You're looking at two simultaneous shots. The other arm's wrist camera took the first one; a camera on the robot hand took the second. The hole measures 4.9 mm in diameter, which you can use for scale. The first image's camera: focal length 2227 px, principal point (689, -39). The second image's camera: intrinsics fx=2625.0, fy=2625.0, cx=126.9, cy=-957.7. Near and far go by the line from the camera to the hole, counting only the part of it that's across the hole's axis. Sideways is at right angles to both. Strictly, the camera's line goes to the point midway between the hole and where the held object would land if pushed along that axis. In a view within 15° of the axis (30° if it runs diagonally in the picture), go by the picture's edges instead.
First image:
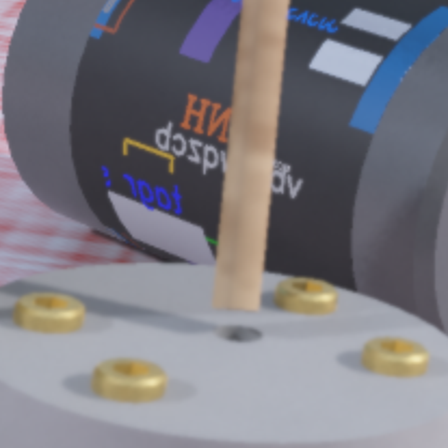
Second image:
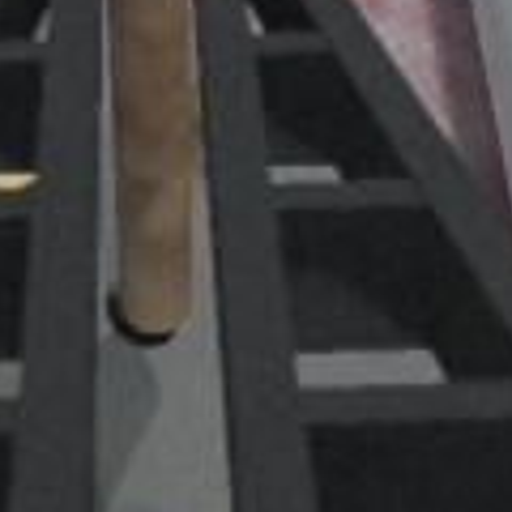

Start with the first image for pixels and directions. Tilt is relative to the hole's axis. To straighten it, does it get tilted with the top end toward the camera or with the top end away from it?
Top toward
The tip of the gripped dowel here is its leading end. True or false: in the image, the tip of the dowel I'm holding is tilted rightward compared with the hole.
True
